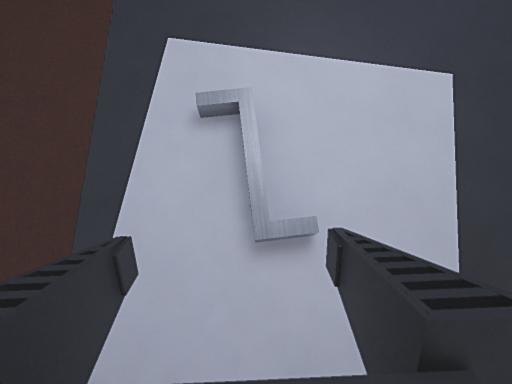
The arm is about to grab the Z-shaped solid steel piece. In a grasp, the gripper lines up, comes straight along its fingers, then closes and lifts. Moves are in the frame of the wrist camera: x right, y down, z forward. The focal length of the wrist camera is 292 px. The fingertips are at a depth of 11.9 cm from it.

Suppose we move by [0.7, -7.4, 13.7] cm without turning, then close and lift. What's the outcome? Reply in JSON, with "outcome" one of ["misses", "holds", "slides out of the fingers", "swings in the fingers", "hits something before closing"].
{"outcome": "misses"}

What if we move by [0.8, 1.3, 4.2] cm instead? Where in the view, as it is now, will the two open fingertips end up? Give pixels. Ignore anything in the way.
[181, 262] and [322, 256]

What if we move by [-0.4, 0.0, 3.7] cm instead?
[156, 240] and [302, 234]

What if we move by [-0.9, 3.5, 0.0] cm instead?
[113, 342] and [304, 333]

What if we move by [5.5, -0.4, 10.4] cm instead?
[263, 219] and [365, 216]

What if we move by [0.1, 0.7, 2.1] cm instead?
[156, 261] and [318, 254]

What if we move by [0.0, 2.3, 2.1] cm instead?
[154, 294] and [315, 287]

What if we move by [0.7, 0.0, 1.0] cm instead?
[161, 250] and [336, 243]
